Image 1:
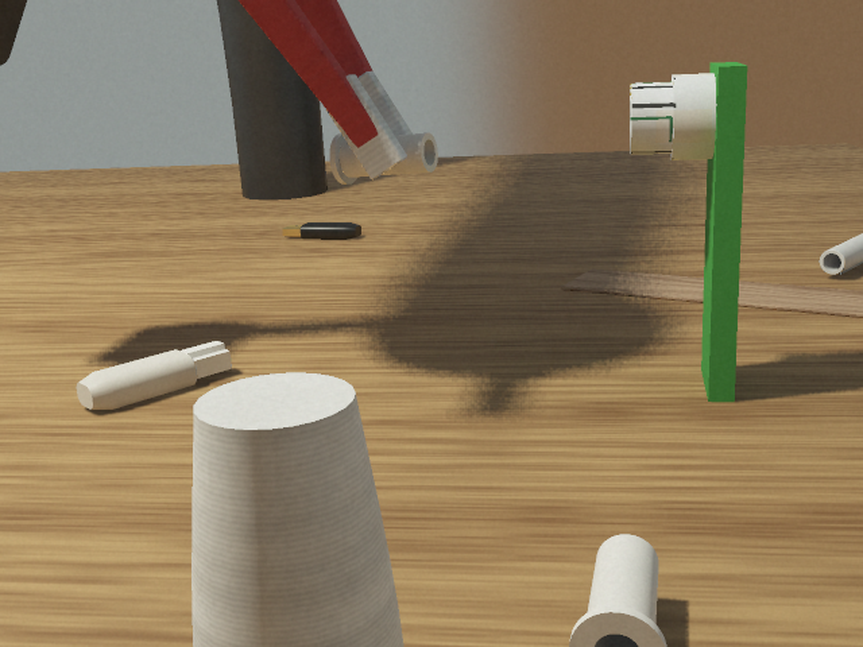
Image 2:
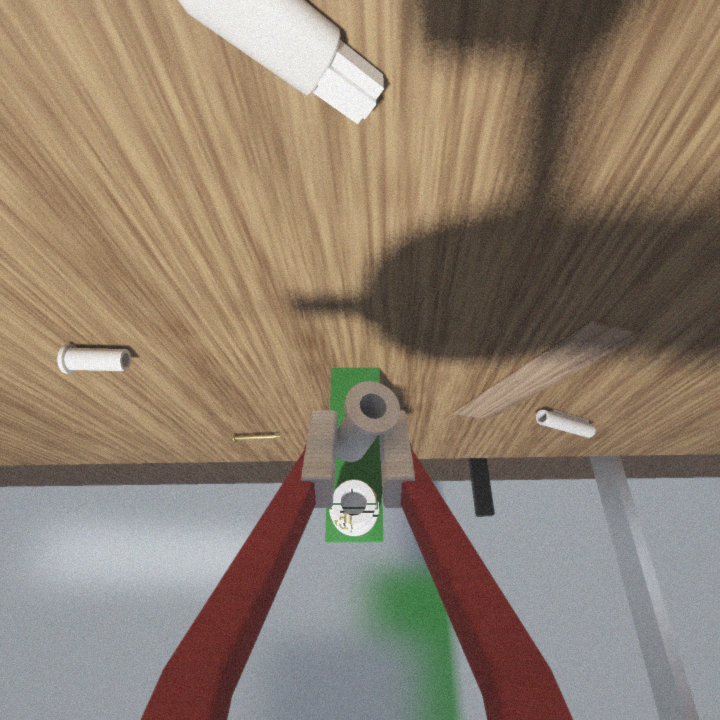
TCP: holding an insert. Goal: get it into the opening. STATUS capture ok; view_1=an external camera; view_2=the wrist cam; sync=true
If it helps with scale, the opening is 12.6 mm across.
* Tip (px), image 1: (429, 152)
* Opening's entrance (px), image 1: (630, 119)
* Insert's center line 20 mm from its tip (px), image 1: (374, 156)
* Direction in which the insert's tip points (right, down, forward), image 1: [0.90, 0.01, -0.43]
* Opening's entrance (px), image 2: (353, 501)
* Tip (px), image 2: (349, 445)
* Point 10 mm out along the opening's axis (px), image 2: (353, 497)
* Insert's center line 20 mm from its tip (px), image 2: (363, 422)
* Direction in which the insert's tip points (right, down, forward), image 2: [-0.24, 0.53, 0.81]
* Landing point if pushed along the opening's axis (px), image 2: (352, 484)
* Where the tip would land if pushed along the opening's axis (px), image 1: (629, 147)
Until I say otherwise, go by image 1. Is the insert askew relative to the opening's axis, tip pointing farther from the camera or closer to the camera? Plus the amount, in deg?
14 degrees closer
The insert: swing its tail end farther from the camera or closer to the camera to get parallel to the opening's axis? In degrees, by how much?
14 degrees closer
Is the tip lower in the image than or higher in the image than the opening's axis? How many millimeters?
8.3 mm lower
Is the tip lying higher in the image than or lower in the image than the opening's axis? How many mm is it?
8.3 mm lower
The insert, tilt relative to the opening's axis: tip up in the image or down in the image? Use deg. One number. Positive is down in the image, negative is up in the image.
-3
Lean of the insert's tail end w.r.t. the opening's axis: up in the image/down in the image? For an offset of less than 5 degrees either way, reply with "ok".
ok
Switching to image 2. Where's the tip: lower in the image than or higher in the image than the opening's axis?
Higher
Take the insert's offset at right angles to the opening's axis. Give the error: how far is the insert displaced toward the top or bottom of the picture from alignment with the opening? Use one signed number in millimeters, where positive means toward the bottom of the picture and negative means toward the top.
-8.2 mm
